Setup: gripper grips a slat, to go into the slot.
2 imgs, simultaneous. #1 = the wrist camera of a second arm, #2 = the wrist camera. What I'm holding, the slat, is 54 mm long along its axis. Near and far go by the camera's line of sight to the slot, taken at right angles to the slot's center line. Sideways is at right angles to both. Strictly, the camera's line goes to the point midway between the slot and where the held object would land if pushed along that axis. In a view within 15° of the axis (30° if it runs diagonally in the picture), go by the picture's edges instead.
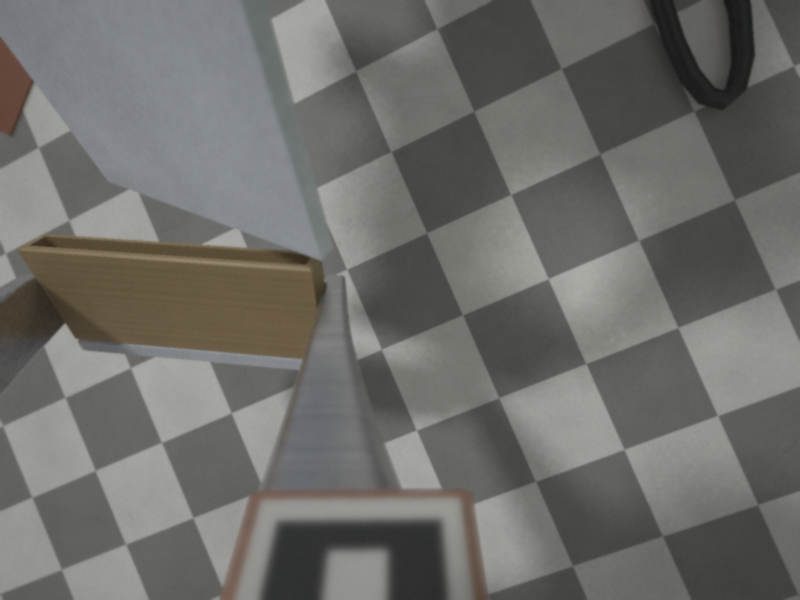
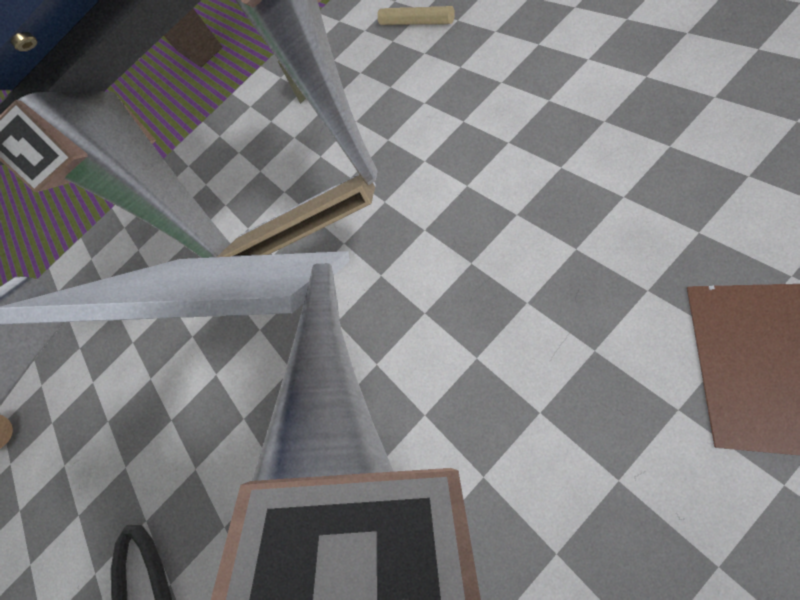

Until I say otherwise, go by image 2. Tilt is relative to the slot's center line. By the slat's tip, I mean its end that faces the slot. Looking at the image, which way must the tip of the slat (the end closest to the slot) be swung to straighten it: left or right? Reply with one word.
left
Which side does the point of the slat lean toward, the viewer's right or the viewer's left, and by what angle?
The viewer's right, 3°
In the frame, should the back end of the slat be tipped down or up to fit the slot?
down
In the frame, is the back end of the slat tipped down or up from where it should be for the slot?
up
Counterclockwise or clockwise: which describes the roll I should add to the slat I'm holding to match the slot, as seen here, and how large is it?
Counterclockwise, 23°.
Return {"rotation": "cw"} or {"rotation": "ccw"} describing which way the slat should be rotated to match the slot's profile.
{"rotation": "ccw"}
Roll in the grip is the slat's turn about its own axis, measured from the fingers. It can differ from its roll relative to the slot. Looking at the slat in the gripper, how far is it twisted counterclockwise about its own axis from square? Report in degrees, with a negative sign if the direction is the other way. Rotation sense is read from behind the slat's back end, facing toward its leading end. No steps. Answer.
1
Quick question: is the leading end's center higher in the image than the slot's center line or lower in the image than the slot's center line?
lower
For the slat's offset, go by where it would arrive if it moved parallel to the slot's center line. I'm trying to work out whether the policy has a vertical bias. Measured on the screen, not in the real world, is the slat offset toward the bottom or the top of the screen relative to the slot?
Bottom
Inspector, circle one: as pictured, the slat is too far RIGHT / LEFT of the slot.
Left
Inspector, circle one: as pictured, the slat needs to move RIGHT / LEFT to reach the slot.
Right
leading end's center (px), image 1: [208, 211]
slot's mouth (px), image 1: [169, 250]
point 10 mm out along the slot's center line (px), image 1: [149, 199]
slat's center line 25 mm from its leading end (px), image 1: [122, 56]
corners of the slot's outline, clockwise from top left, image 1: [28, 245], [45, 236], [312, 254], [306, 265]
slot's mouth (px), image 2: [288, 234]
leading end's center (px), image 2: [263, 260]
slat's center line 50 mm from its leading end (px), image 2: [156, 304]
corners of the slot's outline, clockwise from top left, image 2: [216, 263], [359, 191], [365, 202], [224, 272]
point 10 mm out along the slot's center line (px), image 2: [280, 245]
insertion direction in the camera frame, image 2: [-0.01, -0.48, 0.88]
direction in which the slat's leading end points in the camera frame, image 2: [0.05, -0.25, 0.97]
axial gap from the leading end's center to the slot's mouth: 0.007 m
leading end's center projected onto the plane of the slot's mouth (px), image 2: [270, 251]
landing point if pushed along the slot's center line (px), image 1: [218, 247]
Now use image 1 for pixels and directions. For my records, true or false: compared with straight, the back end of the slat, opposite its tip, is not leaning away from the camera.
True
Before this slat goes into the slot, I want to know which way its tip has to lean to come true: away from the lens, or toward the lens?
Toward the lens
